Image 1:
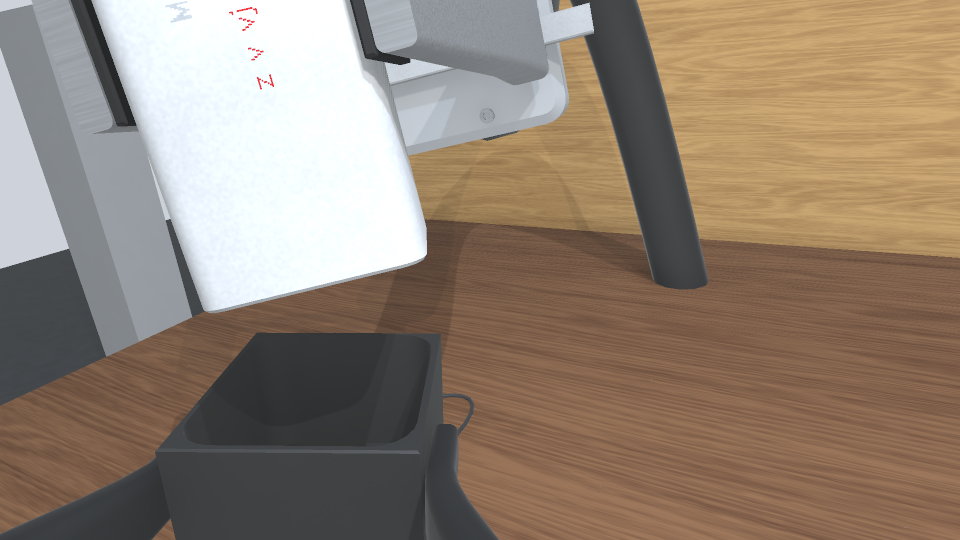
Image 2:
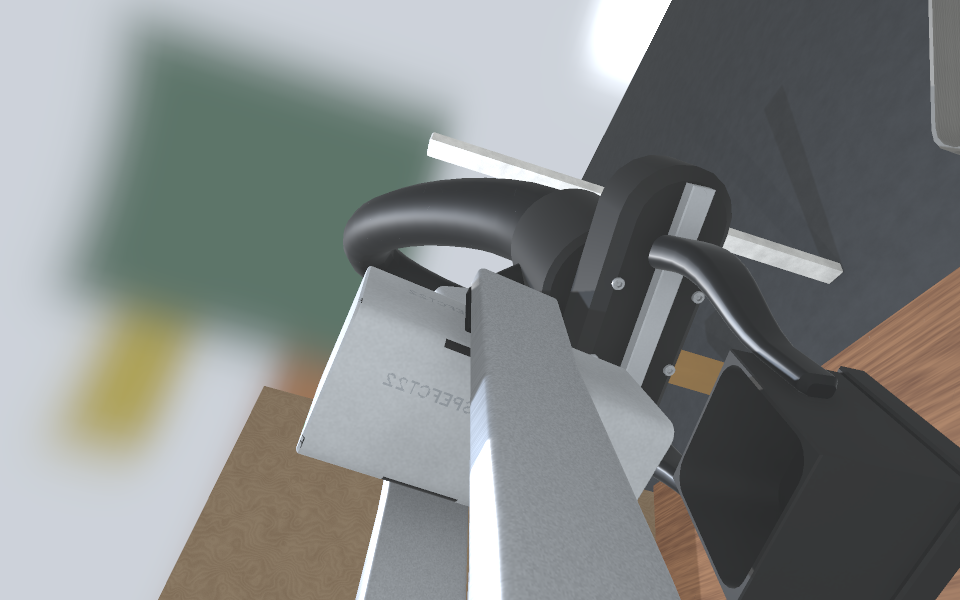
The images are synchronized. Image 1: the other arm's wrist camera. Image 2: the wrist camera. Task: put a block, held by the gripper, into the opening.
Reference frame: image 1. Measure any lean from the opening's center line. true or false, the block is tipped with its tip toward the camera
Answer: true
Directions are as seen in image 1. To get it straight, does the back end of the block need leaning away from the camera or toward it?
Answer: Toward the camera
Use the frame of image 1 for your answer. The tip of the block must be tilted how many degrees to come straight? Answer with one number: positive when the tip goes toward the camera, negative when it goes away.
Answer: -9°
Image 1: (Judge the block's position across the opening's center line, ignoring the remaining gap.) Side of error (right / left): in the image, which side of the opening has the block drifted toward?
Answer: Right
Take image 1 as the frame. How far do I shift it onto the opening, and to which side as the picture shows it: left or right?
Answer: 4 mm to the left
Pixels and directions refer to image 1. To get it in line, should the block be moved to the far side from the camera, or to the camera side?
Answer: To the far side from the camera, 7 mm.
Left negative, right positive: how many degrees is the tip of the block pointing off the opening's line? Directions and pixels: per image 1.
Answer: 10°
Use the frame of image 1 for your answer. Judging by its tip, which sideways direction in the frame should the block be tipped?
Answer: Left
